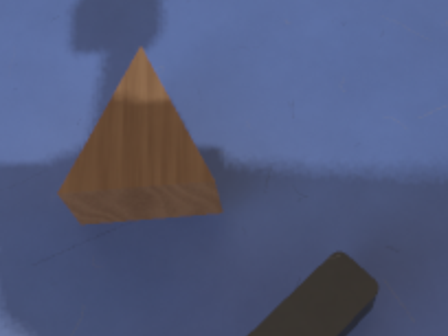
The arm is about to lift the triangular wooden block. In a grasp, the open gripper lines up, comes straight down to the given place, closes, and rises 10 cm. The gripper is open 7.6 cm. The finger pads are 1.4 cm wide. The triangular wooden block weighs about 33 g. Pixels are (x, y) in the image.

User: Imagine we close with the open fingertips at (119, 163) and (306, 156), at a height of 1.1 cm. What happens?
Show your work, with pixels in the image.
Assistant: Way in: a finger hits the triangular wooden block at (89, 159).
Answer: A finger hits the triangular wooden block on the way in.
